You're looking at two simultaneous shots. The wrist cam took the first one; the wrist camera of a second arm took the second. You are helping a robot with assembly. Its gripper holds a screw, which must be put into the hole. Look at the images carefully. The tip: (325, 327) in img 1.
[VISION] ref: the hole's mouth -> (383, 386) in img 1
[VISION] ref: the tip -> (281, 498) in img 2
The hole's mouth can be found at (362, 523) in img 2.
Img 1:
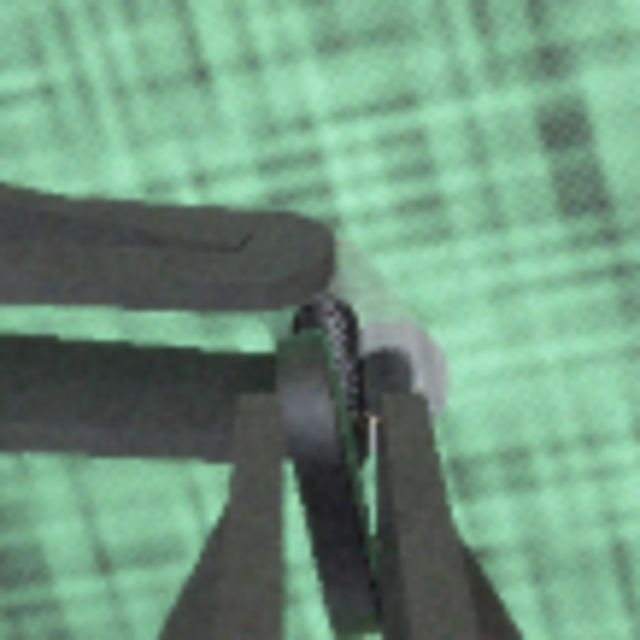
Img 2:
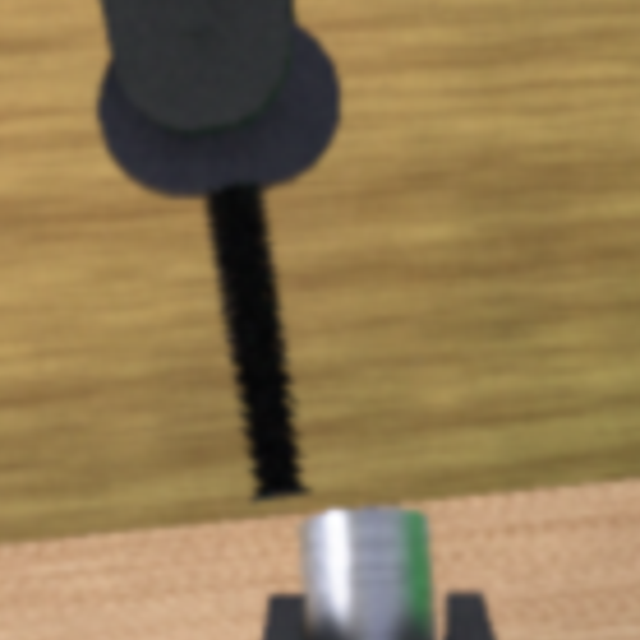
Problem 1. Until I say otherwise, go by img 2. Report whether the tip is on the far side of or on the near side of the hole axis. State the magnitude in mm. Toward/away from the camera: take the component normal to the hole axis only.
Near side, 5.1 mm

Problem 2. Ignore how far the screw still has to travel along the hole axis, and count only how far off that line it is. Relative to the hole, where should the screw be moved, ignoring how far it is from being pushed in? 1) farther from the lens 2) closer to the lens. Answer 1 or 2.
1

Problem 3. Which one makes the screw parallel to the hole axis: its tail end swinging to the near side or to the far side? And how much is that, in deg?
Far side, 13 deg

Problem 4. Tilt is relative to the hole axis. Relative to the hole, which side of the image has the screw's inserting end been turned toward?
Right

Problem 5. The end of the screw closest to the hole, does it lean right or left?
It leans right.
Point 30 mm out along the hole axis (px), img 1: (494, 543)
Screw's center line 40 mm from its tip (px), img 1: (333, 512)
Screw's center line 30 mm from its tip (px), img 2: (229, 166)
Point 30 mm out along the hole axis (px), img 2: (341, 217)
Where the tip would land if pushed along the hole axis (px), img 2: (282, 516)
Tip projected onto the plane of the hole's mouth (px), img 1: (320, 320)
